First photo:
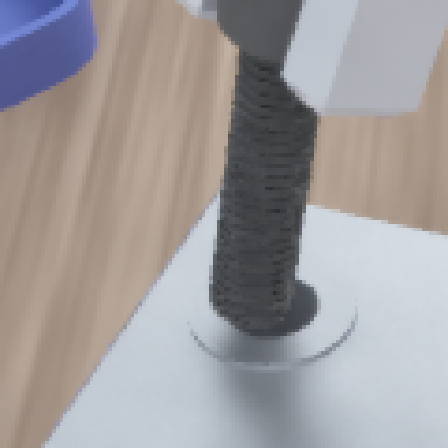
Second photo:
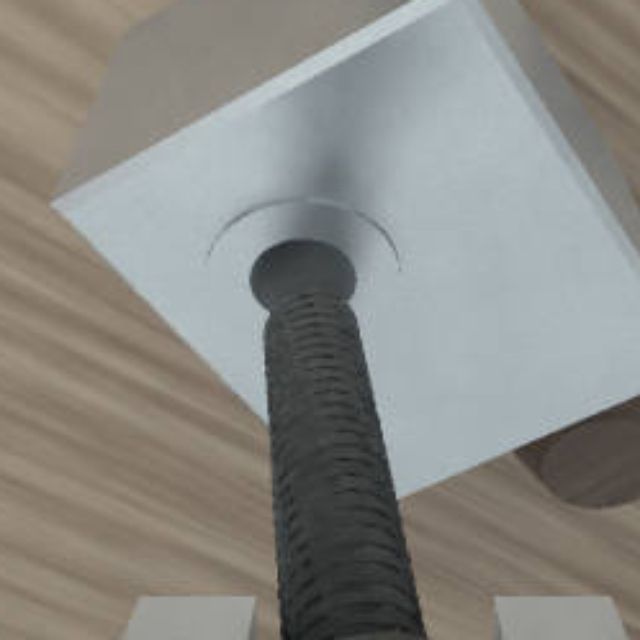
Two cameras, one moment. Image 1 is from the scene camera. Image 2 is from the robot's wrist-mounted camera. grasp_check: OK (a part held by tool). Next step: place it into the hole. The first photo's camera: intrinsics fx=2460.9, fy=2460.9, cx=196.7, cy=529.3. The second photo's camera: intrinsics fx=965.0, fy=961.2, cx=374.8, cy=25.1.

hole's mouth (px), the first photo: [272, 306]
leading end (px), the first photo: [249, 301]
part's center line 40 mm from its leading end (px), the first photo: [280, 74]
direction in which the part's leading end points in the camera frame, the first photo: [-0.09, 0.66, 0.74]
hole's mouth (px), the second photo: [303, 280]
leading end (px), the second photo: [310, 329]
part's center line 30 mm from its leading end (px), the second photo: [337, 525]
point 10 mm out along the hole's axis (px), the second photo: [300, 340]
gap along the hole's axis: 0.4 cm
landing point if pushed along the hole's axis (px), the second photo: [311, 306]
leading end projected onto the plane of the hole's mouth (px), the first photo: [251, 322]
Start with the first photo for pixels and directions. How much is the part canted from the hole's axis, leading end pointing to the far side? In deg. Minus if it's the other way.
1.5
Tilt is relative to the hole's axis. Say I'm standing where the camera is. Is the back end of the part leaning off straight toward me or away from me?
Toward
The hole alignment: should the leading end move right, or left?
right
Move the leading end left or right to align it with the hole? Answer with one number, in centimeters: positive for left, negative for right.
-0.3
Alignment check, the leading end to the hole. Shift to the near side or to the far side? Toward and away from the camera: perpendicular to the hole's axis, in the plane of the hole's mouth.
far side
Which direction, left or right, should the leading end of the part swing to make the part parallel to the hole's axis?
right
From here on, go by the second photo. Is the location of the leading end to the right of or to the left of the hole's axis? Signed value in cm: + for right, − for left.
0.1
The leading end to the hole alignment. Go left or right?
left
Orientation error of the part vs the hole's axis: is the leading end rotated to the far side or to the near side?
far side
